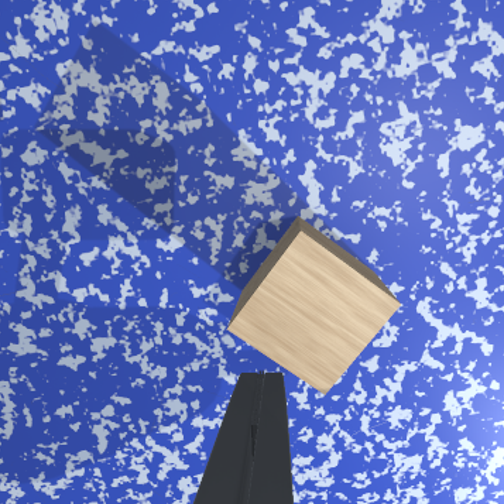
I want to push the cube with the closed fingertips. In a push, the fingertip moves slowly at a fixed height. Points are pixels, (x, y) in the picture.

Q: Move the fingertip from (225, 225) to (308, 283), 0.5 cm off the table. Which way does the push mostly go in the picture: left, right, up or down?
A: right

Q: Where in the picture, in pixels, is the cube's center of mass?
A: (310, 296)

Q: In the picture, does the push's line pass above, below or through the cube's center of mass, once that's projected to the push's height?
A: Through it

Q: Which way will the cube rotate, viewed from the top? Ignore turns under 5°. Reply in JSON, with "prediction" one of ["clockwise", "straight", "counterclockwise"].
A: {"prediction": "straight"}
